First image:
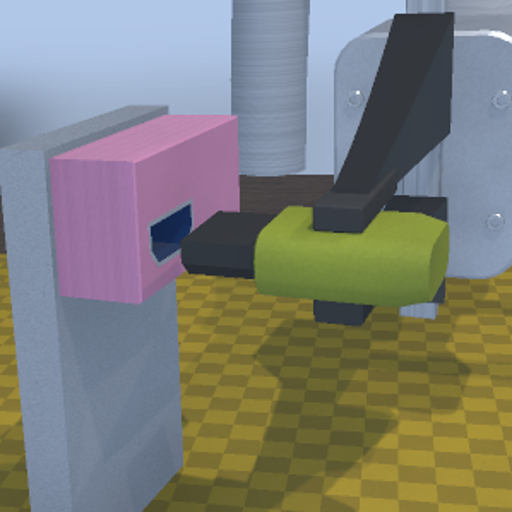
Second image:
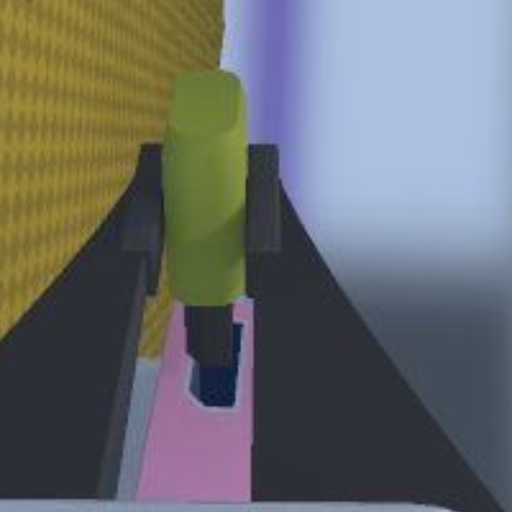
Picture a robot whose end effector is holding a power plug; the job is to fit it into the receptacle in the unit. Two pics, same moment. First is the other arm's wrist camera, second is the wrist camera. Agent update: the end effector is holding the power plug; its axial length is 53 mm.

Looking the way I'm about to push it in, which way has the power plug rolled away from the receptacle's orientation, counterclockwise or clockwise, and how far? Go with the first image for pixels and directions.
Counterclockwise, 3°.

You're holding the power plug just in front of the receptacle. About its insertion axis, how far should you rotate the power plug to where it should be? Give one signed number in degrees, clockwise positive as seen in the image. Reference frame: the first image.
+3°

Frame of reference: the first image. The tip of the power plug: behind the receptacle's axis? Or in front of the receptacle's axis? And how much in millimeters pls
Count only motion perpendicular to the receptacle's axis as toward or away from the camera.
2 mm in front

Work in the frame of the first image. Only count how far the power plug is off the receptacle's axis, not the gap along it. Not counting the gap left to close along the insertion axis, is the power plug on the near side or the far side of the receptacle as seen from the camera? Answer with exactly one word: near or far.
near

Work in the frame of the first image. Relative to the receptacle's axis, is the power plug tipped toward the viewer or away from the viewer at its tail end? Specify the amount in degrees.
0°

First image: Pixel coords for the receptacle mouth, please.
(172, 233)

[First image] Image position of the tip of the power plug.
(200, 243)

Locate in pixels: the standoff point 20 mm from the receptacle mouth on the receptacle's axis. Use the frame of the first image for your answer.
(253, 239)

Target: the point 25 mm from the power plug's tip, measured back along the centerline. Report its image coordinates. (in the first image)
(306, 251)

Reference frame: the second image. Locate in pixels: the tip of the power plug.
(210, 325)

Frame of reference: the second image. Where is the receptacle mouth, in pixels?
(216, 362)

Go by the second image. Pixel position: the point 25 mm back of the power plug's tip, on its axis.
(208, 227)

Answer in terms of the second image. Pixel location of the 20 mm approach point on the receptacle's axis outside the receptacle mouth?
(214, 287)

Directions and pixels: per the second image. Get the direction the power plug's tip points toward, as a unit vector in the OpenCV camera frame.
[-0.01, 0.87, 0.49]

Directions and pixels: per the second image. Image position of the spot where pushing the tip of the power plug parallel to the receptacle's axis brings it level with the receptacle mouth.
(211, 353)

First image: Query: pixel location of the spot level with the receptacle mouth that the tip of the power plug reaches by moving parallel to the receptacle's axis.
(168, 241)

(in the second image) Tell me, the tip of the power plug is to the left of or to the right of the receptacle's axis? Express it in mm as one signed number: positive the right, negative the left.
-1

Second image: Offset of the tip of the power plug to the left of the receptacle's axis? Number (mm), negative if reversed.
1
